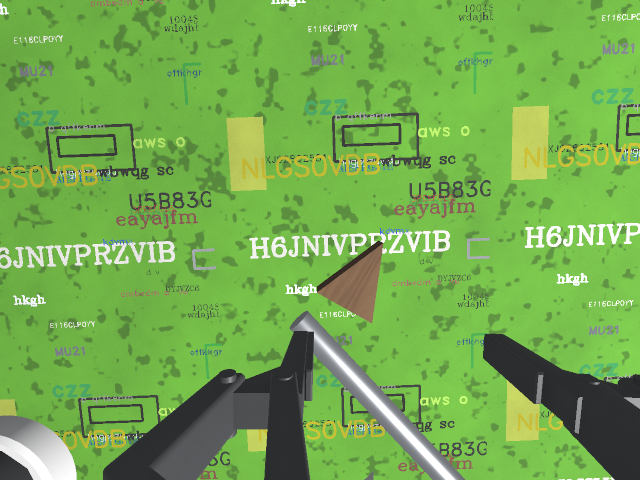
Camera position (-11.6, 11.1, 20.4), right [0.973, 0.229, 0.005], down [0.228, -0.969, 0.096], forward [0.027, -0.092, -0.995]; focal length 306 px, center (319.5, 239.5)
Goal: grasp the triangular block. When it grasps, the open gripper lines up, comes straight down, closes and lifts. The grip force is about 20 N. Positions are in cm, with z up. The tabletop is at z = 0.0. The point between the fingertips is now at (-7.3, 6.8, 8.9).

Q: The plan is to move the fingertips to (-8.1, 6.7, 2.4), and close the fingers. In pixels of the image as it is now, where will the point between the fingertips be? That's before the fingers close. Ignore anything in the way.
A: (358, 296)

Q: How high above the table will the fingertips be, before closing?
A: 2.4 cm

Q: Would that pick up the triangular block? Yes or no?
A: No

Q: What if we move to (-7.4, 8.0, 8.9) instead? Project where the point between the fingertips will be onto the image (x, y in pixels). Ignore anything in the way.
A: (405, 314)

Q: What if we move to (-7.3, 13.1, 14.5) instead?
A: (562, 156)
